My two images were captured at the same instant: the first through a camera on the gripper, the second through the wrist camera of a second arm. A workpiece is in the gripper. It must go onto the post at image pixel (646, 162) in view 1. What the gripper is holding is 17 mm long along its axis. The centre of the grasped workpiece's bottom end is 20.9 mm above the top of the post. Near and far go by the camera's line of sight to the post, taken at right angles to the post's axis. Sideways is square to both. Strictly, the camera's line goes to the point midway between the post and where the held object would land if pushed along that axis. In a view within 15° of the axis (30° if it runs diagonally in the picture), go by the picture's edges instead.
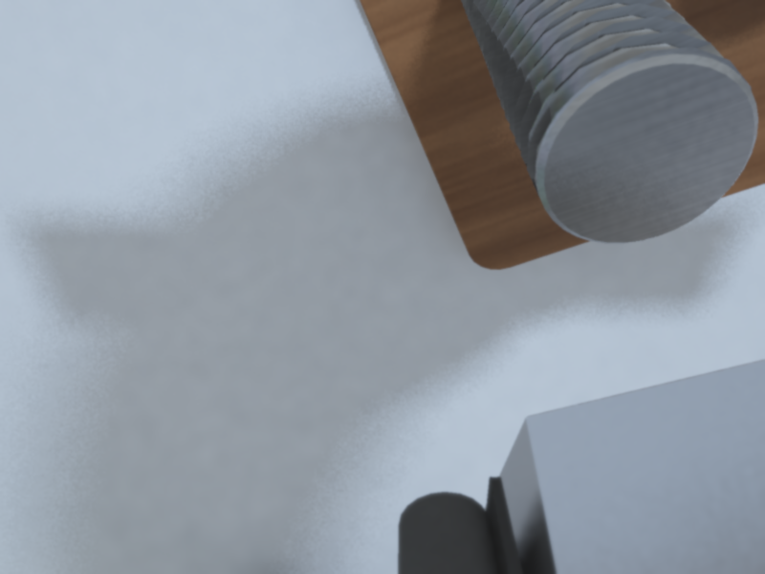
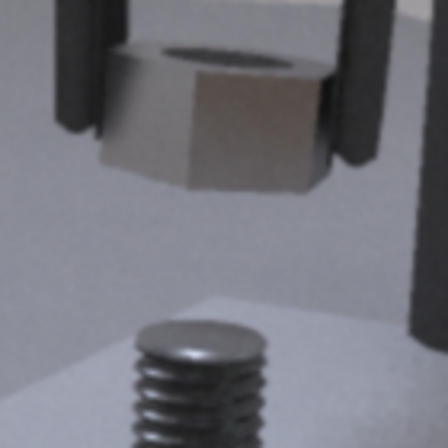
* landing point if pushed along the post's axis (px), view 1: (604, 320)
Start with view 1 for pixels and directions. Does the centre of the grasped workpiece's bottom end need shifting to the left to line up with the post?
no
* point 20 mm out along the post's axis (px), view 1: (750, 325)
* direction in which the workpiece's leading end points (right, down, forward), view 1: [0.00, -0.67, 0.74]
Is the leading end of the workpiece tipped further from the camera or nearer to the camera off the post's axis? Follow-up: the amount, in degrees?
further, 2 deg
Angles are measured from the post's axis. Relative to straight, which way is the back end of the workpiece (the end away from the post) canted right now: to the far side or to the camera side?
Camera side
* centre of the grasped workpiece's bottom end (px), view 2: (218, 170)
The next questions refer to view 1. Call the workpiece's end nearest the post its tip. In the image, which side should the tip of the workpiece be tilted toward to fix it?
Left
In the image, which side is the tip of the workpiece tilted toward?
Right
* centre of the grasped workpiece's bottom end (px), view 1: (676, 493)
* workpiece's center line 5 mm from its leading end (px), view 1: (697, 550)
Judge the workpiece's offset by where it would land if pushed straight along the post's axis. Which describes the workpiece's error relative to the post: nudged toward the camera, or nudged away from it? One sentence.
It's nudged away from the camera.
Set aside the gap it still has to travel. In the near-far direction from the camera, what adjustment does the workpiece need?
Move it nearer the camera.
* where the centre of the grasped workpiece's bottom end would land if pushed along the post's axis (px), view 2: (212, 302)
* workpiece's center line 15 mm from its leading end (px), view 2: (226, 71)
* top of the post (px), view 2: (201, 335)
